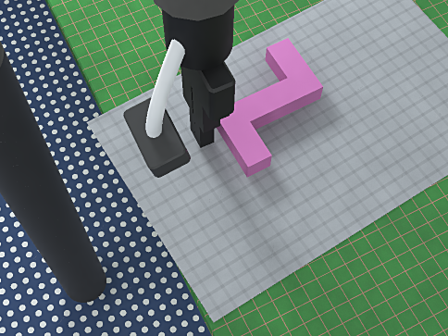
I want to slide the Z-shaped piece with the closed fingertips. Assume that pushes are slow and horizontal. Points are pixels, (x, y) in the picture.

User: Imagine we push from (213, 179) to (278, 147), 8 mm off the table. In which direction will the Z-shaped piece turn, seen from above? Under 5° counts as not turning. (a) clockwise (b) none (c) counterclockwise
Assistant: c

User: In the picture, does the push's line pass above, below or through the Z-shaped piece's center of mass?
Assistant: Below it

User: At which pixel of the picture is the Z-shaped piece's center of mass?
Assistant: (268, 105)
